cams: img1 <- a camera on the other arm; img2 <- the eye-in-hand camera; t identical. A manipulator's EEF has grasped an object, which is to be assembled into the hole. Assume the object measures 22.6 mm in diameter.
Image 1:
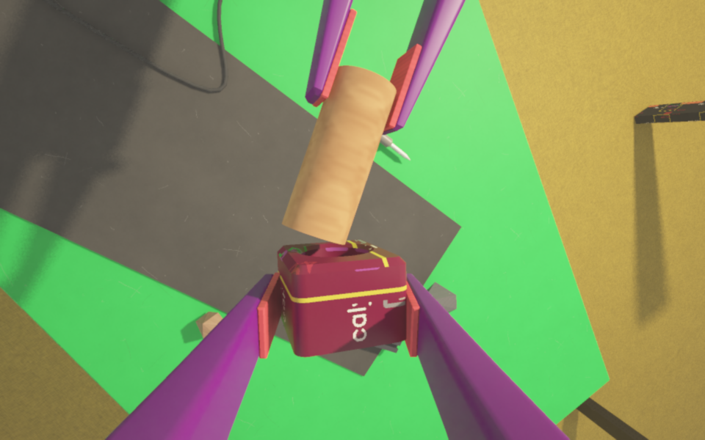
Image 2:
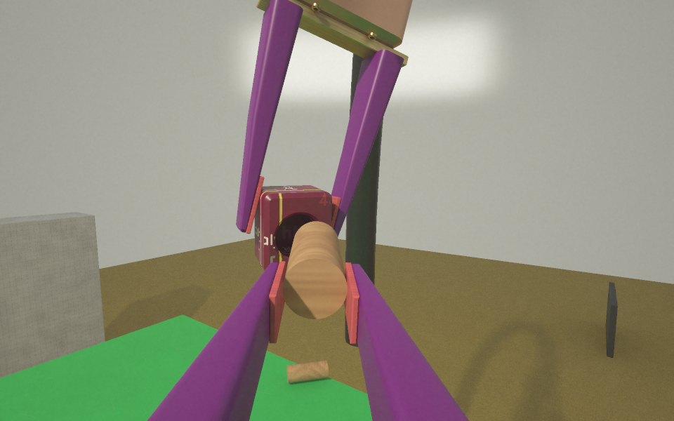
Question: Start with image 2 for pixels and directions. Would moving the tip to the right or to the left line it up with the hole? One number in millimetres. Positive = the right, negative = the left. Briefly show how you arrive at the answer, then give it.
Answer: Tip at (316, 243), hole at (299, 237)
Gap along the axis ≈ 5.6 mm
Pushed straight in, it lands at (312, 240)
Its miss has a component of 13.2 px to the right
Scale that way ≈ 1.88 px/mm
Offset = 13.2 / 1.88 = 7.0 mm
=> -7.0
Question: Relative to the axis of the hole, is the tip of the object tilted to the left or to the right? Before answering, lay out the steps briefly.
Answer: Tip at (316, 243)
50 mm back along its center line: (315, 283)
If it were straight, that would be at (363, 282)
The difference has a component of 45.1 px to the left
At about 2.53 px/mm, that's 45.1 / 2.53 = 17.8 mm
Its rear end leans asin(17.8 / 50) = 21° that way, so its tip points to the right
=> right
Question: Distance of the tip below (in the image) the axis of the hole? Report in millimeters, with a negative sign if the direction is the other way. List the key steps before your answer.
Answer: Tip at (316, 243), hole at (299, 237)
Gap along the axis ≈ 5.6 mm
Pushed straight in, it lands at (312, 240)
Its miss has a component of 4.1 px toward the bottom of the picture
Scale that way ≈ 1.88 px/mm
Offset = 4.1 / 1.88 = 2.2 mm
=> 2.2
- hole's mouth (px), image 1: (335, 249)
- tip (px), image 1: (313, 233)
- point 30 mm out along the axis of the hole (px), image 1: (333, 161)
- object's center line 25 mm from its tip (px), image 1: (337, 164)
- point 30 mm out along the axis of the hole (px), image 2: (320, 257)
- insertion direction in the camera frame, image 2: [-0.40, -0.21, 0.89]
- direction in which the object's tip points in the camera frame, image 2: [-0.05, -0.20, 0.98]
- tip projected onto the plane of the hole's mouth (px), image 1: (314, 250)
